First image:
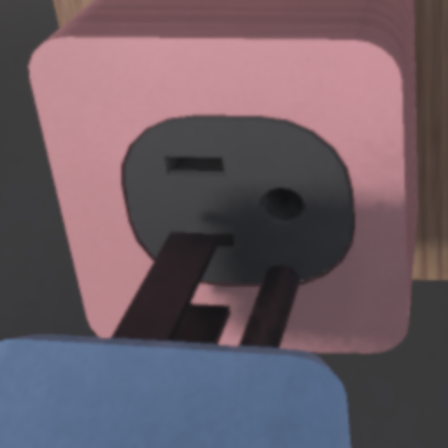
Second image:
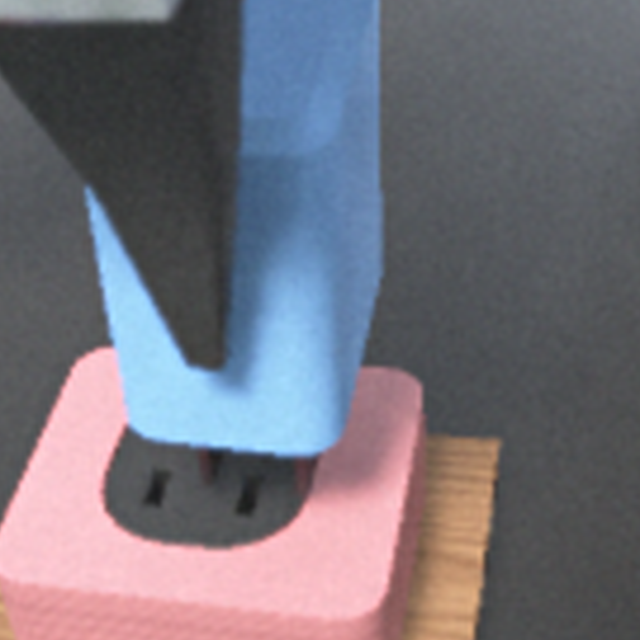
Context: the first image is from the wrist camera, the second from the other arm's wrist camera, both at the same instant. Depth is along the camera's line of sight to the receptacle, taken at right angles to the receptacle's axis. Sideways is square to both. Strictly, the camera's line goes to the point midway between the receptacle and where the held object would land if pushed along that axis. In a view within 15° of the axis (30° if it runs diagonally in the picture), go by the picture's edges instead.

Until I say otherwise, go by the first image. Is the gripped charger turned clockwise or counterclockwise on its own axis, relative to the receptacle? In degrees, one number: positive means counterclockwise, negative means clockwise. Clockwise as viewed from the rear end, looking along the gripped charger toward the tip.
0
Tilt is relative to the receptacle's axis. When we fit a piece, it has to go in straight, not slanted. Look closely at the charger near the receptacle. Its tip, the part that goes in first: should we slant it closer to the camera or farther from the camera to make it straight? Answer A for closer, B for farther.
B
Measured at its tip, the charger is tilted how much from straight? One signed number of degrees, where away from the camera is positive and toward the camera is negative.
-3°
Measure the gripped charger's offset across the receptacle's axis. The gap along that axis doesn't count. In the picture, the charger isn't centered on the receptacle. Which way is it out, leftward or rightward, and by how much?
Rightward, 3.5 mm
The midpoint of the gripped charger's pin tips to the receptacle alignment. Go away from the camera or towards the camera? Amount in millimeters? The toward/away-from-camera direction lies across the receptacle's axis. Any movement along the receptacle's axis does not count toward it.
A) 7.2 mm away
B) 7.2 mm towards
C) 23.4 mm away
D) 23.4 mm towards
B
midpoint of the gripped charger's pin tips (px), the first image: [240, 273]
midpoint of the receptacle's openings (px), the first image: [239, 205]
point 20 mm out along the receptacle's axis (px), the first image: [180, 341]
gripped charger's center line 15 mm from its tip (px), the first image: [193, 385]
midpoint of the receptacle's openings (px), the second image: [212, 463]
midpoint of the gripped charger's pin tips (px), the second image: [268, 447]
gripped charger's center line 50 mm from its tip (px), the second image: [242, 140]
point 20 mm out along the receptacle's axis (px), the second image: [195, 353]
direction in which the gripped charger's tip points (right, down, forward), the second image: [0.07, 0.70, 0.71]
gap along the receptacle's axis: 3.6 mm
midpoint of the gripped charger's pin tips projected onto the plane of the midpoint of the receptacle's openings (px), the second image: [270, 466]
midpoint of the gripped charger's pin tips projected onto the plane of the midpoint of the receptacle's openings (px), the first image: [248, 252]
